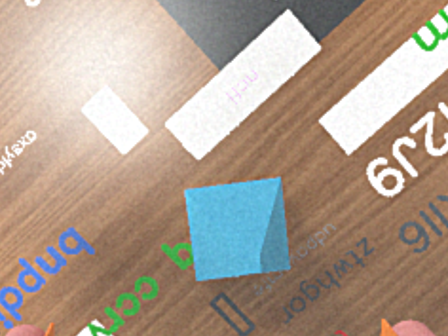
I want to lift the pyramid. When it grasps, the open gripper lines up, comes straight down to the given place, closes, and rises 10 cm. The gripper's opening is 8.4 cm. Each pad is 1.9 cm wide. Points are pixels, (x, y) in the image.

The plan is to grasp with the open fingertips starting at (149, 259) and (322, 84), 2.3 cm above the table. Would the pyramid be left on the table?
Yes
